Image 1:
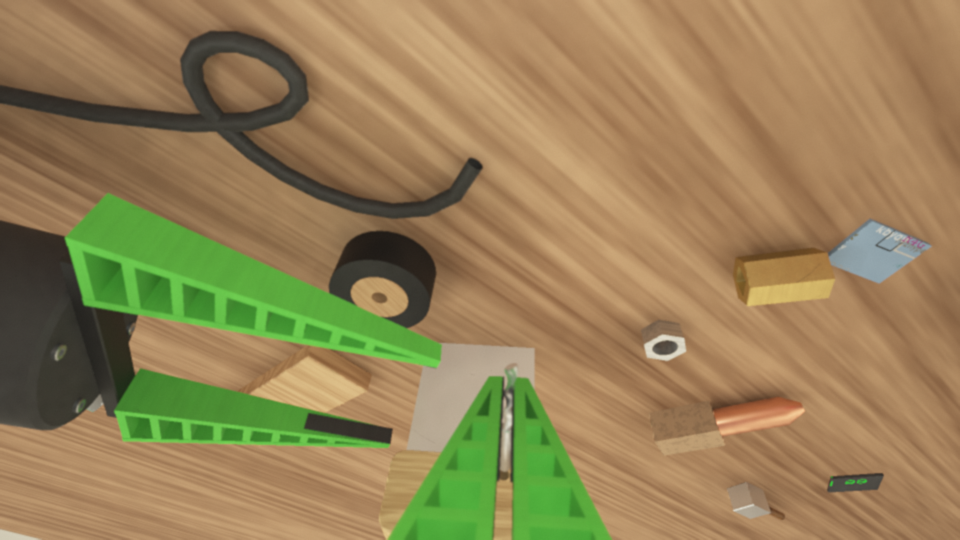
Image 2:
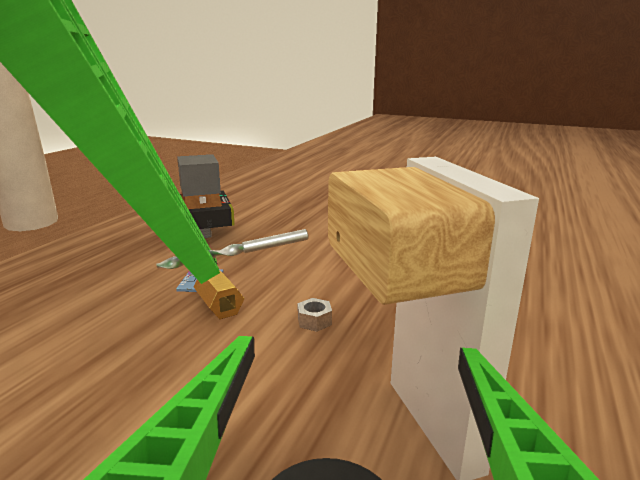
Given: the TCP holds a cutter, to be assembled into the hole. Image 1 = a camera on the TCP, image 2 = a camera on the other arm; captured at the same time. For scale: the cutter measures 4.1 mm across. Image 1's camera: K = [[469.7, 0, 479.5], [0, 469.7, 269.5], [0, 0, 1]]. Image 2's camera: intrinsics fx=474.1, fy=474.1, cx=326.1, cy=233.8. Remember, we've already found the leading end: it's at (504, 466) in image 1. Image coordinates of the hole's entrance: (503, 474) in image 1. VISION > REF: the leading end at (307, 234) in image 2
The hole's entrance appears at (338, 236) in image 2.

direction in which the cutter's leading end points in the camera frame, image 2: [0.95, -0.20, 0.25]
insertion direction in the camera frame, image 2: [0.95, -0.10, 0.29]
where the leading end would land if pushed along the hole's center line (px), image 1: (503, 481)
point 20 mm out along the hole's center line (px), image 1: (505, 450)
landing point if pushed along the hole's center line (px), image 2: (338, 230)

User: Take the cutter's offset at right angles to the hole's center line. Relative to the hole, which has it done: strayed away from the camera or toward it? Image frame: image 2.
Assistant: toward

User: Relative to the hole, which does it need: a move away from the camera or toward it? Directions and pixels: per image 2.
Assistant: away

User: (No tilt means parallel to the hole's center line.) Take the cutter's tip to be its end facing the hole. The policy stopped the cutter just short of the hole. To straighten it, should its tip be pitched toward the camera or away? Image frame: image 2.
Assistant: Its tip should be pitched away from the camera.

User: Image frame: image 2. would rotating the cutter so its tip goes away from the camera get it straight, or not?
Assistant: yes
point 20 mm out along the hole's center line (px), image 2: (286, 242)
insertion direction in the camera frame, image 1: [0.01, 0.73, 0.68]

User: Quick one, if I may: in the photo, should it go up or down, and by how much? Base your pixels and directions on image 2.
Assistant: Down, 2.2 mm
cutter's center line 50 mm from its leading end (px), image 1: (510, 373)
